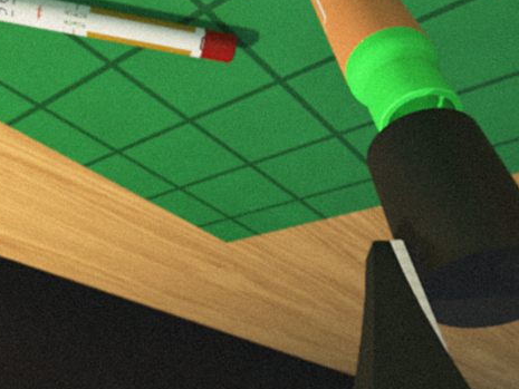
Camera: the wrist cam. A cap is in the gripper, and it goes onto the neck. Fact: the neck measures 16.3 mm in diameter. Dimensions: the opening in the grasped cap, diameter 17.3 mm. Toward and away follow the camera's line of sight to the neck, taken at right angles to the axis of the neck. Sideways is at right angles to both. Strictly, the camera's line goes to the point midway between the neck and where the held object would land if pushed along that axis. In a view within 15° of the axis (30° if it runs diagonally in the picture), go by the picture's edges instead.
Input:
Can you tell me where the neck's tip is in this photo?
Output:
(421, 121)
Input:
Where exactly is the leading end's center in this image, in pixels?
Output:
(422, 150)
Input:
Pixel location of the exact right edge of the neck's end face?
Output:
(462, 102)
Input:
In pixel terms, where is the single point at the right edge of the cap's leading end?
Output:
(479, 126)
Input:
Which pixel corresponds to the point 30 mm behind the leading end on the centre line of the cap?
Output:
(486, 281)
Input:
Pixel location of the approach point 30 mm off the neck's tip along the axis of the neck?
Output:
(489, 241)
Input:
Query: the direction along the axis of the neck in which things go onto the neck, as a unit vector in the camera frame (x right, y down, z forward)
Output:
[0.00, -0.64, 0.77]
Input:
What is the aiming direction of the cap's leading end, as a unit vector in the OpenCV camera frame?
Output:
[0.03, -0.64, 0.77]
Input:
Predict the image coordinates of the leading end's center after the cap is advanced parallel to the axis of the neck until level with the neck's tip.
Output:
(413, 132)
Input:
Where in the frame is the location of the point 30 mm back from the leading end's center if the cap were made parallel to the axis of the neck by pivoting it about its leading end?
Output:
(493, 281)
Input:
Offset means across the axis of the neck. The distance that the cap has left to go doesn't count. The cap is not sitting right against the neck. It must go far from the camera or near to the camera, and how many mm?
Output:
Near to the camera, by 2.0 mm.
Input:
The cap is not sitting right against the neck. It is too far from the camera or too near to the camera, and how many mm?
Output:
Too far from the camera, by 2.0 mm.
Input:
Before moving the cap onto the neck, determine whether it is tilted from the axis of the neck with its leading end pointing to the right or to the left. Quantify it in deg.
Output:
right, 1 degree
